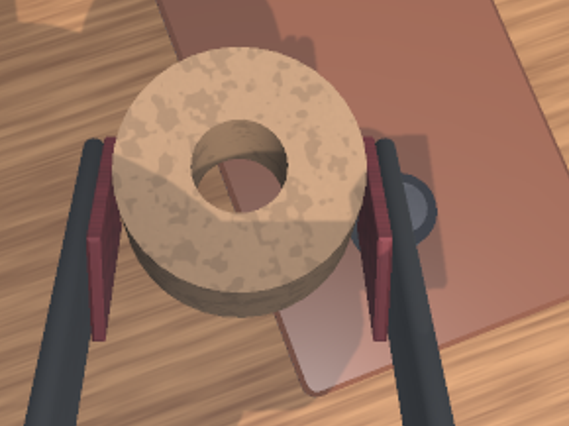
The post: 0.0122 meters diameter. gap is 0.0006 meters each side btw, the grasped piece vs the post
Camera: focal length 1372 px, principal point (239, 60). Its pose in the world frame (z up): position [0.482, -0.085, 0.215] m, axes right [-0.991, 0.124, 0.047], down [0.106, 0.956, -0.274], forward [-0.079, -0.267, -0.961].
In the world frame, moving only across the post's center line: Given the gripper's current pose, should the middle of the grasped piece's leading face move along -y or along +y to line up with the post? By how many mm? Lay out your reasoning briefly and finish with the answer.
Move right ≈ 26.9 mm, along [-0.99, 0.12, 0.00]
Move toward the bottom of the picture ≈ -1.4 mm, along [0.12, 0.99, 0.00]
y: 26.9 × 0.12 + -1.4 × 0.99 = 1.8 mm
Answer: +y, 1.8 mm
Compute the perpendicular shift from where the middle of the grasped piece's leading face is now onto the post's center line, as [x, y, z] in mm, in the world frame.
[-26.9, 1.9, 0.0]
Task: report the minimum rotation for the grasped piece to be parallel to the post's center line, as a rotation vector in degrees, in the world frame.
[-5, -2, 0]
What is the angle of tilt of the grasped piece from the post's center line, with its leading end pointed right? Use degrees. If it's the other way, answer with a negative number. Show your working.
Leading end at (239, 201)
10 mm back along its center line: (239, 183)
If it were straight, that would be at (242, 189)
The difference has a component of 3.2 px left
At about 6.89 px/mm, that's 3.2 / 6.89 = 0.5 mm
Its upper end leans asin(0.5 / 10) = 3° that way, so its leading end points right
Answer: 3
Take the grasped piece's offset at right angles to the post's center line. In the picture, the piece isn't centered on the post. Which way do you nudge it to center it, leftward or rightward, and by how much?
Rightward, 26.9 mm
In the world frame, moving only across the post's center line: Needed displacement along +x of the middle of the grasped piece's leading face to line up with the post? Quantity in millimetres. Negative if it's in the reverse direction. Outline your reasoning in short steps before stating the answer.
Move right ≈ 26.9 mm, along [-0.99, 0.12, 0.00]
Move toward the bottom of the picture ≈ -1.4 mm, along [0.12, 0.99, 0.00]
x: 26.9 × -0.99 + -1.4 × 0.12 = -26.8 mm
Answer: -26.8
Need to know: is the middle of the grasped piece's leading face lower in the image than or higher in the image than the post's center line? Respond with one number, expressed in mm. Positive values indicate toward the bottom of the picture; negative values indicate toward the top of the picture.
1.4
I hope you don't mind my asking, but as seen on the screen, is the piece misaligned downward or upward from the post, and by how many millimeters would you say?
Downward, 1.4 mm
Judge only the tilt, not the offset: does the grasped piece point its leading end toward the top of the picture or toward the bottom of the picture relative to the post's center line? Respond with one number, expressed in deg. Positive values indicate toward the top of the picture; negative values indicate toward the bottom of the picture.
-5
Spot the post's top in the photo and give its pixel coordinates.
(402, 207)
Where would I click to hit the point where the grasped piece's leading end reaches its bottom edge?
(239, 317)
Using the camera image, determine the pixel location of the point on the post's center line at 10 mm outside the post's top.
(412, 196)
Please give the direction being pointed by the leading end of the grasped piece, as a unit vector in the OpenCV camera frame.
[0.00, 0.35, 0.94]
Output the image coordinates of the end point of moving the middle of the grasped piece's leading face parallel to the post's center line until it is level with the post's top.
(235, 215)
